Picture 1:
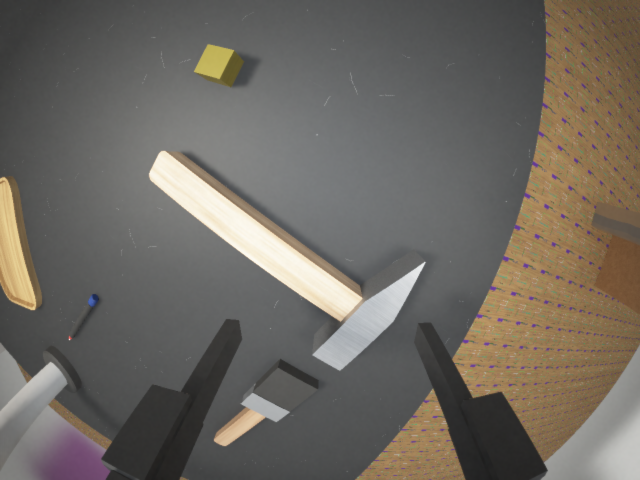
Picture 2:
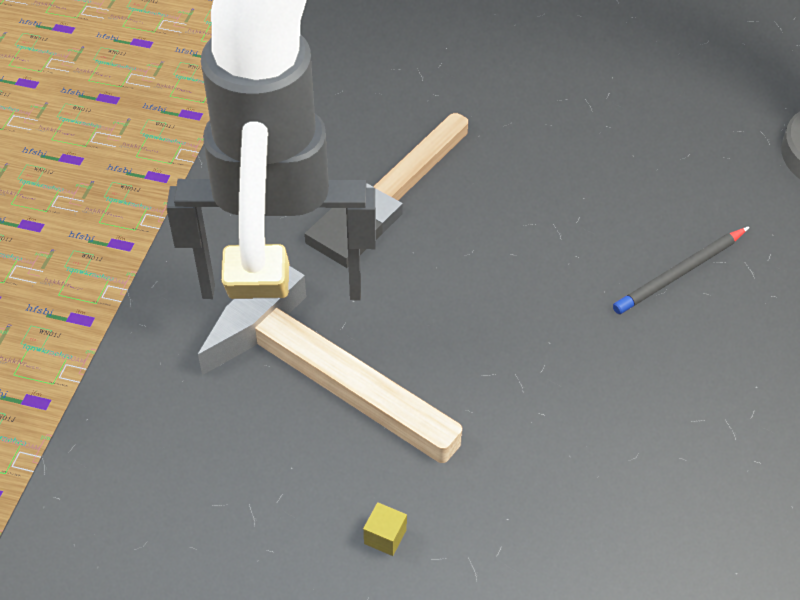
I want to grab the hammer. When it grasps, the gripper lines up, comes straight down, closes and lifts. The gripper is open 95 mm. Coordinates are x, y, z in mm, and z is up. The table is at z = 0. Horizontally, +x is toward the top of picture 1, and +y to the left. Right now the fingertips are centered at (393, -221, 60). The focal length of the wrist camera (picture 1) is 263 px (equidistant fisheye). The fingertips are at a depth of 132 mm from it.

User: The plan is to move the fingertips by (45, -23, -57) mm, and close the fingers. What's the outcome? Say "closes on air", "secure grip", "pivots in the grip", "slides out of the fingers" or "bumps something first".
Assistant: bumps something first

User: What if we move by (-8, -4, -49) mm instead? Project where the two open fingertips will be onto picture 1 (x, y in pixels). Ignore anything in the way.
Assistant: (267, 301) and (400, 302)

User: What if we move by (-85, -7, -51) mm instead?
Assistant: (280, 375) and (390, 376)

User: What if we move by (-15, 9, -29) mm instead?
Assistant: (244, 322) and (387, 326)
